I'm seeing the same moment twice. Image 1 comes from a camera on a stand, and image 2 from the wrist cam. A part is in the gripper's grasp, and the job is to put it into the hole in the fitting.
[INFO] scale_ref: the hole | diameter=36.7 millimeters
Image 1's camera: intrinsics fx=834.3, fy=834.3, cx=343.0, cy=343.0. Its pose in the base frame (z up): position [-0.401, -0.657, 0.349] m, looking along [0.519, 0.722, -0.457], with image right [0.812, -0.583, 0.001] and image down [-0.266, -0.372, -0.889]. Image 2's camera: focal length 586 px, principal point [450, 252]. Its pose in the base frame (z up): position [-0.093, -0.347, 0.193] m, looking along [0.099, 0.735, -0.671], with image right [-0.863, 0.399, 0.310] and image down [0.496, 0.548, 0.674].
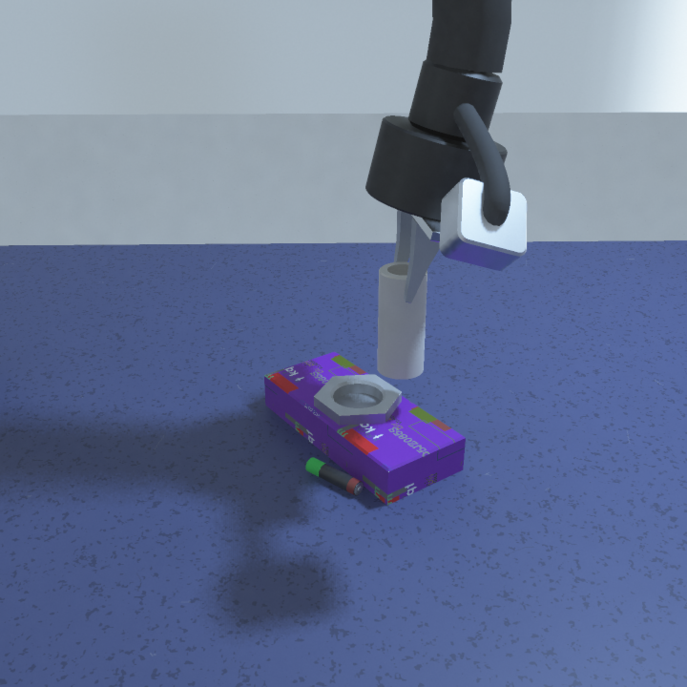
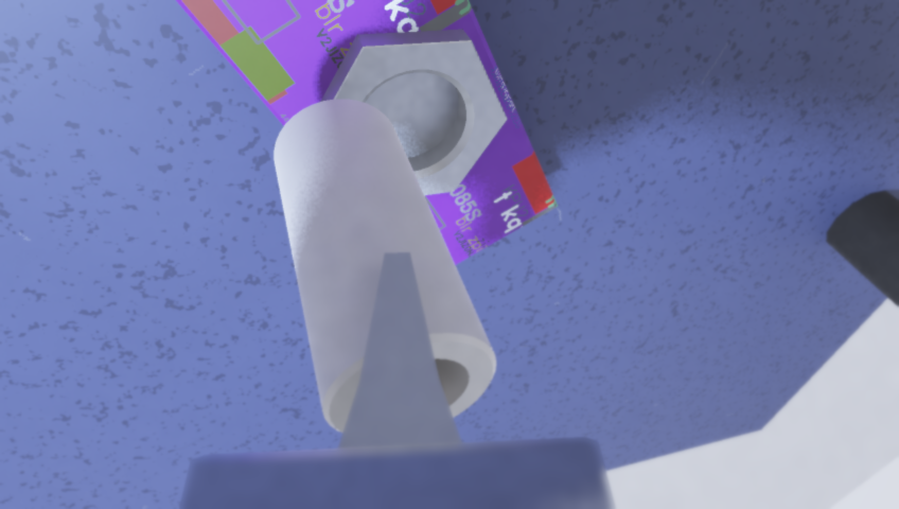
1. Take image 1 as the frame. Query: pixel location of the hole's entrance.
[358, 393]

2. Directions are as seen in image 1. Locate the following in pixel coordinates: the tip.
[400, 368]

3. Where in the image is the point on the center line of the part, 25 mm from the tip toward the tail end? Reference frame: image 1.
[401, 336]

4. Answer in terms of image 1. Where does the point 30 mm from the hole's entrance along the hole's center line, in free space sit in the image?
[358, 357]

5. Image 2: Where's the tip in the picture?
[338, 153]

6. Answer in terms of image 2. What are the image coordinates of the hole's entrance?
[414, 128]

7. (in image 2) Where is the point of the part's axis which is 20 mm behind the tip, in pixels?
[353, 202]

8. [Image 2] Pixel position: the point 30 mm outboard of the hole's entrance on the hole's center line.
[442, 184]

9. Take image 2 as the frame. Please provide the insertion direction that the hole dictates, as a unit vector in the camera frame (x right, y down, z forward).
[-0.31, -0.67, 0.67]

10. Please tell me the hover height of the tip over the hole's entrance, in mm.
25.7

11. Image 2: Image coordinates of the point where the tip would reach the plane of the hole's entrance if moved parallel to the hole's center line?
[322, 104]

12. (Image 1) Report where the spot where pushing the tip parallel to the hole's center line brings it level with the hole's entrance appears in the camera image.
[399, 399]

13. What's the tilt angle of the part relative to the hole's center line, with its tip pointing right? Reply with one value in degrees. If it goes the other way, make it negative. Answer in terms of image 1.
0.4

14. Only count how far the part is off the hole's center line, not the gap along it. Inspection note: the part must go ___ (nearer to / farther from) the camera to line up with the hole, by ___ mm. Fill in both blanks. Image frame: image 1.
Farther from, 6.9 mm

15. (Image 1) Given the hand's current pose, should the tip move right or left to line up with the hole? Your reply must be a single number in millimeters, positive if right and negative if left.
-30.1

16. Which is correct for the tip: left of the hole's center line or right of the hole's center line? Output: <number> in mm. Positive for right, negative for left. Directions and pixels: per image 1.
30.1

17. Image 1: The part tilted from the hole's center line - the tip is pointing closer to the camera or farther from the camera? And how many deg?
1.7° closer

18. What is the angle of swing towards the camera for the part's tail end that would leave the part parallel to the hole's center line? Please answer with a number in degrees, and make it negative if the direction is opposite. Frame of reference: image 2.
1.7

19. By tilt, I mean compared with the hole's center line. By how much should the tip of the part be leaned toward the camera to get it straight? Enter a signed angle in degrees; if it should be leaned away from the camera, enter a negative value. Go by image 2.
-1.7°
